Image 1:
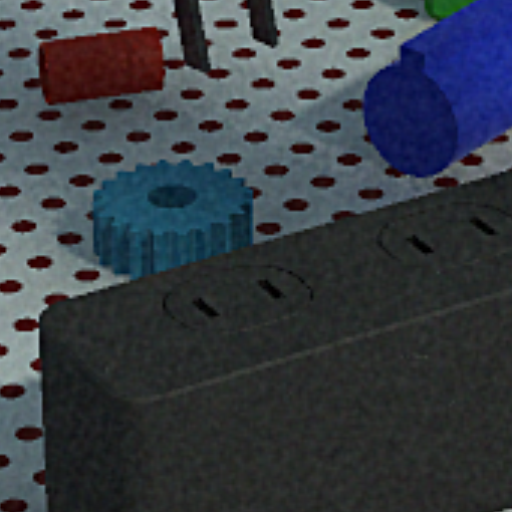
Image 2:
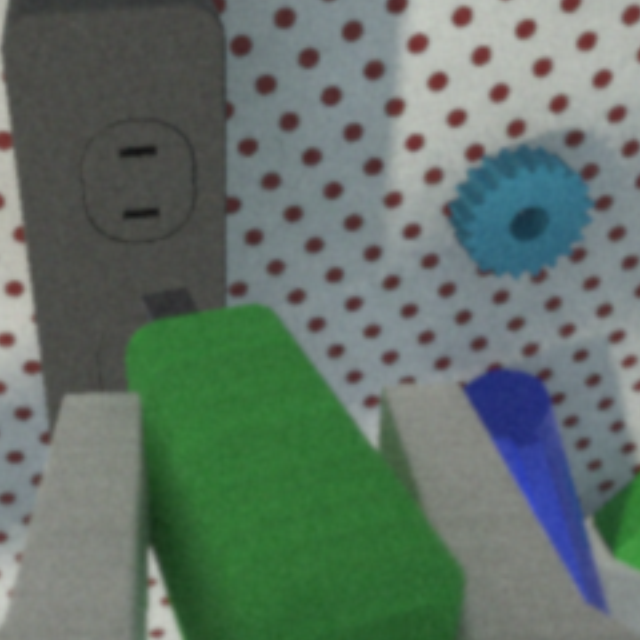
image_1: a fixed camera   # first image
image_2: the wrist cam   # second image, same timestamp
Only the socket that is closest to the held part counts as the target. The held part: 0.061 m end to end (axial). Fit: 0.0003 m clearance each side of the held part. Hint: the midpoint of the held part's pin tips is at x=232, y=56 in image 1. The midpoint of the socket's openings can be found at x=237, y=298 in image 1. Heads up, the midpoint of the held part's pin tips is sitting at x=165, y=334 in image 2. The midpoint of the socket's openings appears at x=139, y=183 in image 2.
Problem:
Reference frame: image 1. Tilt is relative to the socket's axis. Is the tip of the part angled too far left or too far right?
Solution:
Too far right
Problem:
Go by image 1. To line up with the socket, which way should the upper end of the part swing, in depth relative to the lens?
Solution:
Toward the lens
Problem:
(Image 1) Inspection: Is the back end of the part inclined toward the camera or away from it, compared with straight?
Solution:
The back end is inclined 6° away from the camera.
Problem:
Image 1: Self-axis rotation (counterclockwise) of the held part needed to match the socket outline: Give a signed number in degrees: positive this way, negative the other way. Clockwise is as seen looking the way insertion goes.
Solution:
0
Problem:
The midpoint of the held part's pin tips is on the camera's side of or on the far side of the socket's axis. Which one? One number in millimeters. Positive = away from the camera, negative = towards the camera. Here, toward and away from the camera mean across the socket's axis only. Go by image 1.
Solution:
-0.1
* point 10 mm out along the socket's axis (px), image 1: x=237, y=246
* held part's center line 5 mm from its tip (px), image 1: x=227, y=27
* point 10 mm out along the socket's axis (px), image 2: x=143, y=211
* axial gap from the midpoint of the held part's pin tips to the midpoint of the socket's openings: 44.9 mm
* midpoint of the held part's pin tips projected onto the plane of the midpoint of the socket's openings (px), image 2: x=141, y=179
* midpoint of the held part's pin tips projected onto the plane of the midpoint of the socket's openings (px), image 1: x=233, y=299
